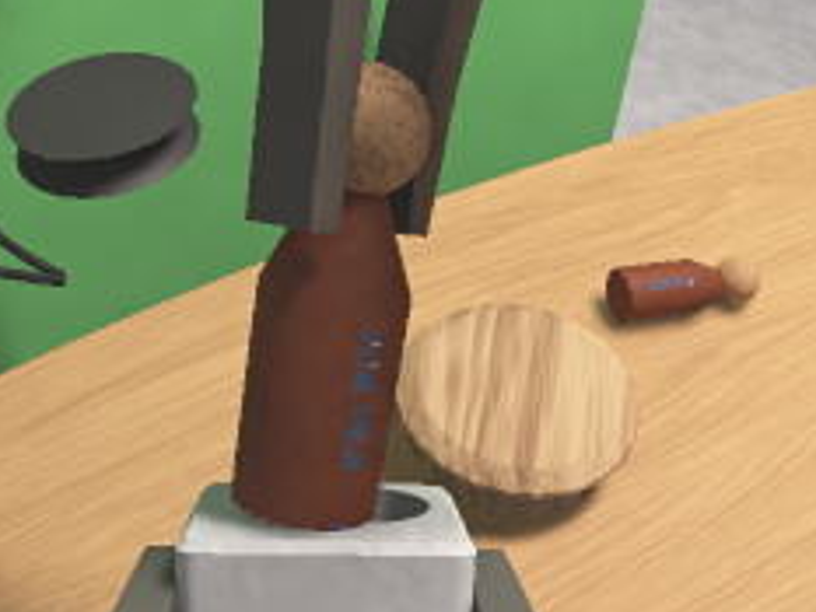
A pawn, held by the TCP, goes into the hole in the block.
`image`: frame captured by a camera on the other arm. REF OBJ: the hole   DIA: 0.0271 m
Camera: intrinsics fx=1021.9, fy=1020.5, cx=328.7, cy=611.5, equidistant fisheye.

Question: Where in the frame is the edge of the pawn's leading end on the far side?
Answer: (305, 483)
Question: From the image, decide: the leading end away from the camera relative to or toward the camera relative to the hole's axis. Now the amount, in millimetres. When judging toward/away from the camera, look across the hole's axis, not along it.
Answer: Unclear from this view: probably between 12.0 mm toward and 1.0 mm toward. A closer look or another angle would help.
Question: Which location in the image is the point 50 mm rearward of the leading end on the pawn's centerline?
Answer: (345, 216)
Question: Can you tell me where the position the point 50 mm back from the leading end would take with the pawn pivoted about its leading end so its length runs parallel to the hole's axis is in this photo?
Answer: (305, 213)
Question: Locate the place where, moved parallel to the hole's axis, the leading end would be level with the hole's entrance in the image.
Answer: (302, 515)
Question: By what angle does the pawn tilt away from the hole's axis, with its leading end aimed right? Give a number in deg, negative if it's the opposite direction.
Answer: -8
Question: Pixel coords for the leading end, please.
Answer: (302, 504)
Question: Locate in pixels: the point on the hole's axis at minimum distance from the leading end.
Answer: (356, 492)
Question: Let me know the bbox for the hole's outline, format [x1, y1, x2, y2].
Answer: [282, 486, 430, 523]
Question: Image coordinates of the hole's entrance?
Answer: (356, 503)
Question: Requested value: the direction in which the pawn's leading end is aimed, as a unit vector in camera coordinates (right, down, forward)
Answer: [-0.15, 0.89, 0.42]
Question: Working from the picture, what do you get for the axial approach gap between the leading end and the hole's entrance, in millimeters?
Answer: 2.0 mm
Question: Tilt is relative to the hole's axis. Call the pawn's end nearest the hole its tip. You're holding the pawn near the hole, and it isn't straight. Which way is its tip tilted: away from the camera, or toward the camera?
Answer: away
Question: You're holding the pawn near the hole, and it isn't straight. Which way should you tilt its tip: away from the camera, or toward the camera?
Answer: toward
